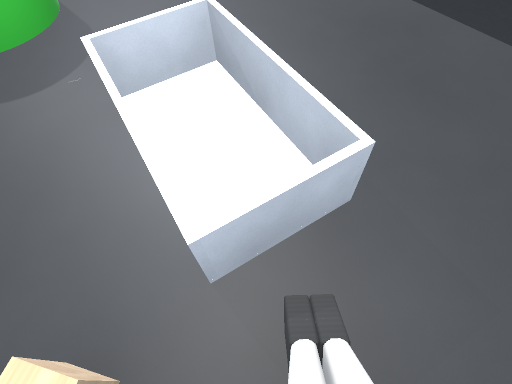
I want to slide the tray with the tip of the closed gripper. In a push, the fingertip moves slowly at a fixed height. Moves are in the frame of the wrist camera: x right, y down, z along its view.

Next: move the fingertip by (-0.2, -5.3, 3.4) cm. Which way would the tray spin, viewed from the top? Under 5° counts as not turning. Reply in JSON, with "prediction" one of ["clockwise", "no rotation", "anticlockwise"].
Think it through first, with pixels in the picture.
The push goes from (308, 313) to (291, 178).
In the picture, it goes mostly up.
The center of mass is at (211, 123). Projected to the push's height, it's at (213, 131).
The push's line passes right of the center of mass.
Pushing up, right of the center of mass, turns it counterclockwise.
Answer: {"prediction": "anticlockwise"}
